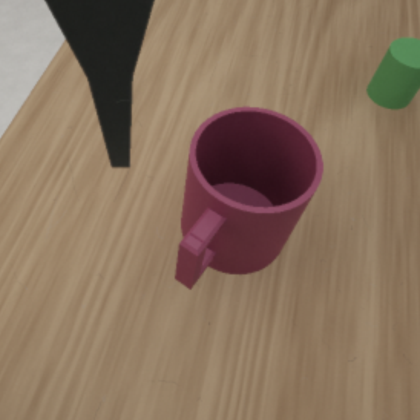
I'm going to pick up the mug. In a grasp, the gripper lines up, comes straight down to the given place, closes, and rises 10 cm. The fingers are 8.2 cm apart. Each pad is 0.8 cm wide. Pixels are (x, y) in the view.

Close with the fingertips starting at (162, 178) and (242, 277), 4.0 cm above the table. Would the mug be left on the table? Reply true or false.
false
